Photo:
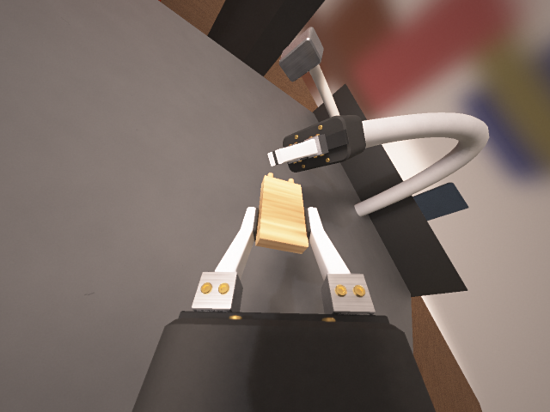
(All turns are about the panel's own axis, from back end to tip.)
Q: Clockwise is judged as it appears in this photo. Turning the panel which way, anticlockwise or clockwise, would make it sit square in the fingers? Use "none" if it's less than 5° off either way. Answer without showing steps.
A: Anticlockwise

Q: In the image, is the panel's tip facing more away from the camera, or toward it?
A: Away

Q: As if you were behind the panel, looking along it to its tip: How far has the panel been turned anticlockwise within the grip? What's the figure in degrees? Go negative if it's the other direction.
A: -20
